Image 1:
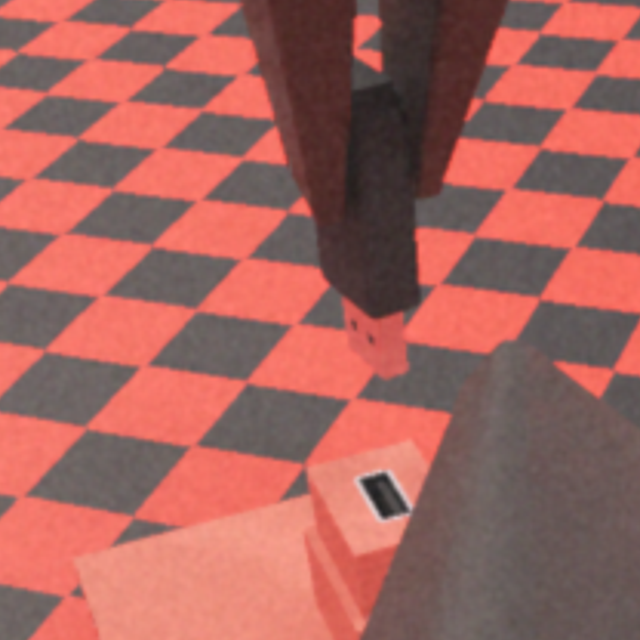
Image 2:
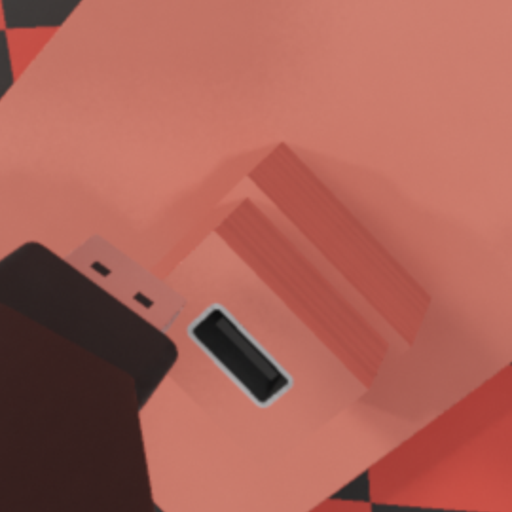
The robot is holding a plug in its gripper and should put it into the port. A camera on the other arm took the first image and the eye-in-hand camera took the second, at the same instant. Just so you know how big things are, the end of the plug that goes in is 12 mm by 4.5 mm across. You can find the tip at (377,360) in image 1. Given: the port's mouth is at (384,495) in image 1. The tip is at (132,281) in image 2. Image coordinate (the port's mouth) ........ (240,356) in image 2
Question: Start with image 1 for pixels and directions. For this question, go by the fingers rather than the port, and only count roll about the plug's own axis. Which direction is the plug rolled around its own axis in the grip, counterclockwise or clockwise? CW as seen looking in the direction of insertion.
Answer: counterclockwise
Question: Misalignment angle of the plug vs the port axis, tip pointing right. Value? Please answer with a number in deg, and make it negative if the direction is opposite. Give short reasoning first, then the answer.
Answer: Tip at (377,360)
30 mm back along its center line: (360,178)
If it were straight, that would be at (355,179)
The difference has a component of 4.8 px right
At about 6.76 px/mm, that's 4.8 / 6.76 = 0.7 mm
Its back end leans asin(0.7 / 30) = 1° that way, so its tip points left
Answer: -1
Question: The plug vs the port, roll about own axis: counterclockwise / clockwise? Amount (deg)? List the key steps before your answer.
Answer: Across its tip, its midline runs from (365,364) to (389,355)
Matched to the port, that would run from (364,363) to (391,357)
So it's rolled about 11° counterclockwise
Answer: 11° counterclockwise
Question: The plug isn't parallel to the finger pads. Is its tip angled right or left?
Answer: left
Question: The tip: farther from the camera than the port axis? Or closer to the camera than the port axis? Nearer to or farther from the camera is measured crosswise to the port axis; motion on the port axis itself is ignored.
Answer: farther
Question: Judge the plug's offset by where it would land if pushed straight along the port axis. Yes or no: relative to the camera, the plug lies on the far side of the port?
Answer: Yes
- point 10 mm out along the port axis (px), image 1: (377,442)
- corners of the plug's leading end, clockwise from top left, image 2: (96,231), (189,299), (168,330), (76,263)
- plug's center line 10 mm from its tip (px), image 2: (94,316)
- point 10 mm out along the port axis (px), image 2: (213,393)
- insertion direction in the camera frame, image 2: [0.28, -0.39, 0.87]
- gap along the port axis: 14.8 mm
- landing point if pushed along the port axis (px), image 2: (181,235)
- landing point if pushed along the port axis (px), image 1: (387,438)
